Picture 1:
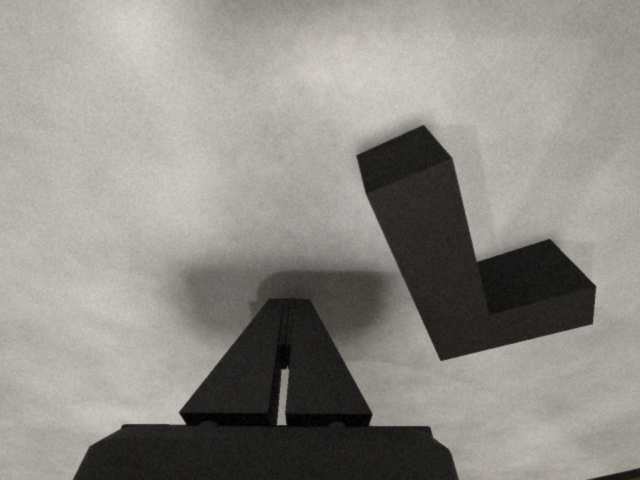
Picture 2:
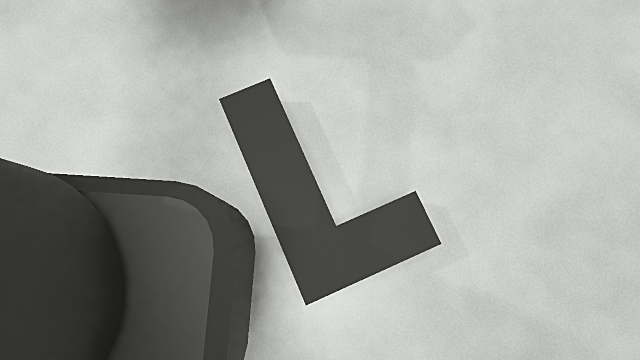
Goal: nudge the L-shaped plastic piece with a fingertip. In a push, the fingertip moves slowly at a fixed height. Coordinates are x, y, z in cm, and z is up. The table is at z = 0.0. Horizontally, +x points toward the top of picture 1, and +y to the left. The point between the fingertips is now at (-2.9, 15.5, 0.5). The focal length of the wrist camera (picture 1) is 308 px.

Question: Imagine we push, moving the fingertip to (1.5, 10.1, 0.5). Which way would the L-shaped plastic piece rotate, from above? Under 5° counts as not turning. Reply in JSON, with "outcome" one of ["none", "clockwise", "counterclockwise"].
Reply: {"outcome": "clockwise"}

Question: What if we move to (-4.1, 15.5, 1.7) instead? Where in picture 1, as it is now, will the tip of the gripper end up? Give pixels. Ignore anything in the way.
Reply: (290, 348)

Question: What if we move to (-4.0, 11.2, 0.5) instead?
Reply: (384, 326)

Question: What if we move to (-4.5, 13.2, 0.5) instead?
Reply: (341, 332)

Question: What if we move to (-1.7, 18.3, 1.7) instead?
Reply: (215, 314)
